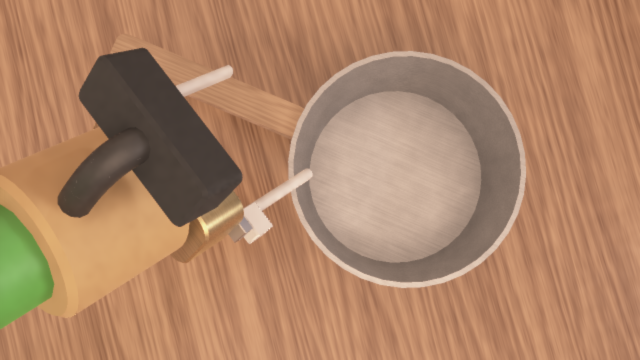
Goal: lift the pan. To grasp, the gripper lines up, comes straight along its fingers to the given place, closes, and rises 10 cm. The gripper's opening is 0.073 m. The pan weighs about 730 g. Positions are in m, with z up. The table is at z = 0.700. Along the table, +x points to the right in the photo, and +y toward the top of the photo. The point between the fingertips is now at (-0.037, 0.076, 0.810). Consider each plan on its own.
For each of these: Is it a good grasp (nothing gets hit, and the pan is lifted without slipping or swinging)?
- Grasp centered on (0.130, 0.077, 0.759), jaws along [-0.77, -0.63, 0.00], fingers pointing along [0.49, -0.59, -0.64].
No.
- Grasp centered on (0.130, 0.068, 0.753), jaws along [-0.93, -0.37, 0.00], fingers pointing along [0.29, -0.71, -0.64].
No.
